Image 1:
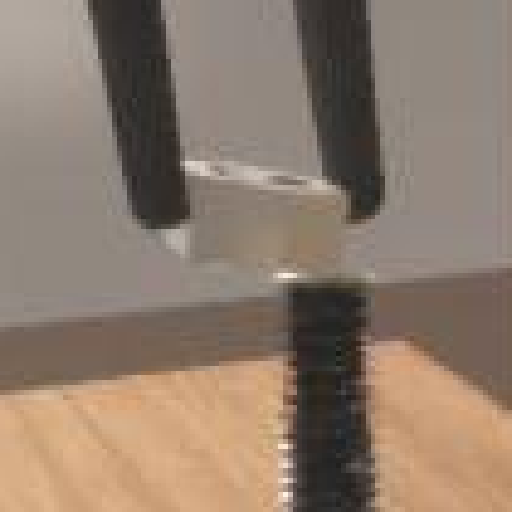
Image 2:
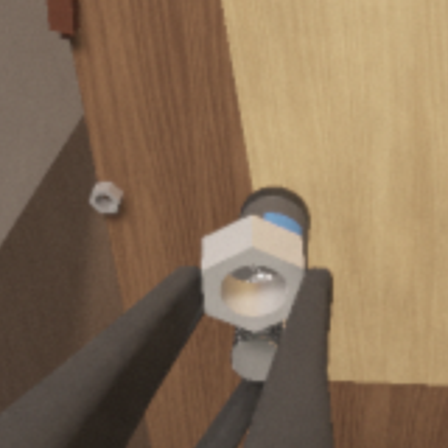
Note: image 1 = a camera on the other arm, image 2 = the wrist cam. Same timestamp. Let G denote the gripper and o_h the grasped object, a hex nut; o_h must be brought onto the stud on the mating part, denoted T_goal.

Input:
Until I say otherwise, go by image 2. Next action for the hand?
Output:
Swing the hex nut's back end 6 degrees left and 12 degrees to the near side, pivoting on its leading end. Move the hex nut 3 mm right and 22 mm to the far side. Then guide it straight on.
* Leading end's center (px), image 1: (252, 260)
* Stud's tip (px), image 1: (325, 276)
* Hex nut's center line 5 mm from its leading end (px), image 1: (257, 211)
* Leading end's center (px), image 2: (253, 257)
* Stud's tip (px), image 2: (256, 360)
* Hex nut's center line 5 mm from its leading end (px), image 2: (253, 277)
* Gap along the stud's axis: 2 mm
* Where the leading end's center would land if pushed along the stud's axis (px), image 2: (254, 252)
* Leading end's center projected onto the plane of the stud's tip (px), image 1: (252, 280)
